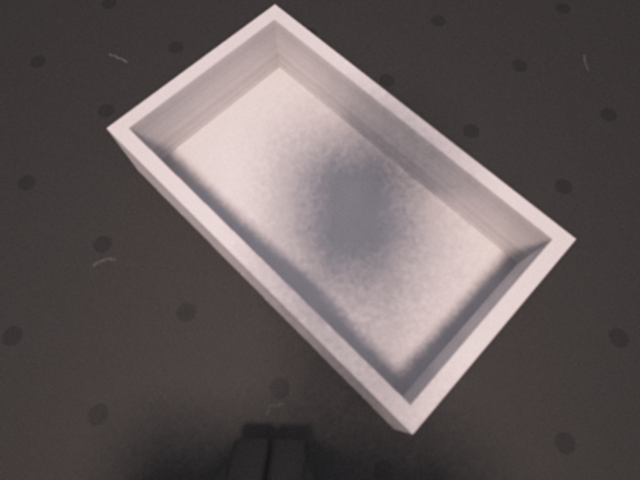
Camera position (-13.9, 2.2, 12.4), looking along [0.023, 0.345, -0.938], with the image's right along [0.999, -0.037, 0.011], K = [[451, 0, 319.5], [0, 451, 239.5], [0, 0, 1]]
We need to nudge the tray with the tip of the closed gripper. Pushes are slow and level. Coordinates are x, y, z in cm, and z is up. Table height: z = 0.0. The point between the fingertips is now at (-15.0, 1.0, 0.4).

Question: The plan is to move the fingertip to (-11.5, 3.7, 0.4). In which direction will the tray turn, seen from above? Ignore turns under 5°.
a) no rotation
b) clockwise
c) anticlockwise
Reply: c

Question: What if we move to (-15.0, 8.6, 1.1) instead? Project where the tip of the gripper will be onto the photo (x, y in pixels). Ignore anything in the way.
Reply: (269, 168)

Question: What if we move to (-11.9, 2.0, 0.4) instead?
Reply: (397, 413)
